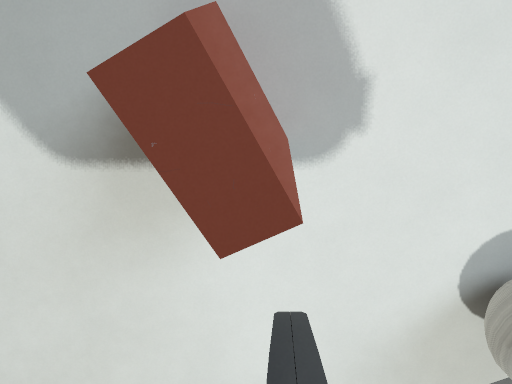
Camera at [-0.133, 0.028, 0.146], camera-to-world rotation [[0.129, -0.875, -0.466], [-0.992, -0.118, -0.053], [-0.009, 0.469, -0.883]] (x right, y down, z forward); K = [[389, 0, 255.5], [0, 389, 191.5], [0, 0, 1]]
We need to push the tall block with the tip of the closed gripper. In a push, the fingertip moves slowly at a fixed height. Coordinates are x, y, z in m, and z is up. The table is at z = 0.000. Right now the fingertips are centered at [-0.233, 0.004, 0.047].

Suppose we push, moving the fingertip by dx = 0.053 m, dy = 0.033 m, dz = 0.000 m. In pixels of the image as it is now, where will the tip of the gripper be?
[204, 171]

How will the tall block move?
It slides, and turns clockwise by about 20° (seen from above).

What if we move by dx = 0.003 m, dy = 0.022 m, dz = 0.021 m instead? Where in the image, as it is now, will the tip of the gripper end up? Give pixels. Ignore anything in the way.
[220, 357]

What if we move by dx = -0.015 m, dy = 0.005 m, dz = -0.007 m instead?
[268, 331]

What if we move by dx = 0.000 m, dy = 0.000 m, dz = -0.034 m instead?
[284, 258]

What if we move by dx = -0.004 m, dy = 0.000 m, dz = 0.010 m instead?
[289, 350]
